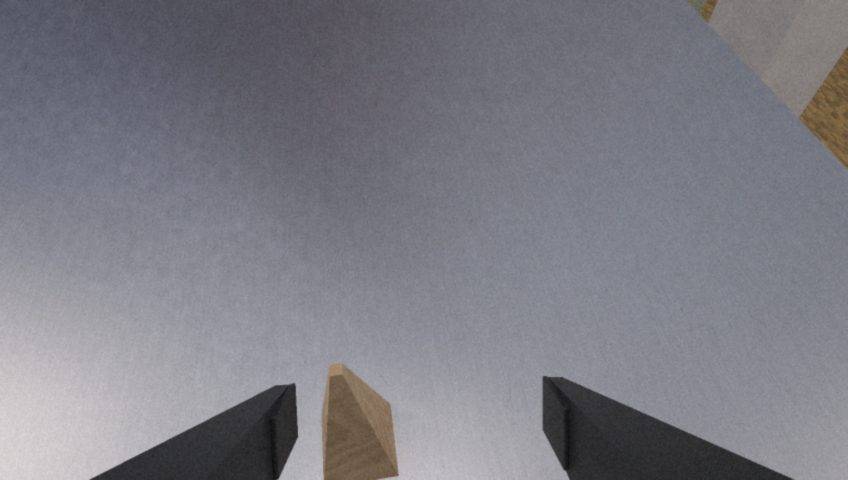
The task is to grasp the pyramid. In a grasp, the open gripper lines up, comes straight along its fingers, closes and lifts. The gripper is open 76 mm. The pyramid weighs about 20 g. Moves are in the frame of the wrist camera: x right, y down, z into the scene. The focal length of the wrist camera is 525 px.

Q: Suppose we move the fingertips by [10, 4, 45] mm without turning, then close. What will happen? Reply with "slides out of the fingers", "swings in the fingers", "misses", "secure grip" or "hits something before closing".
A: hits something before closing
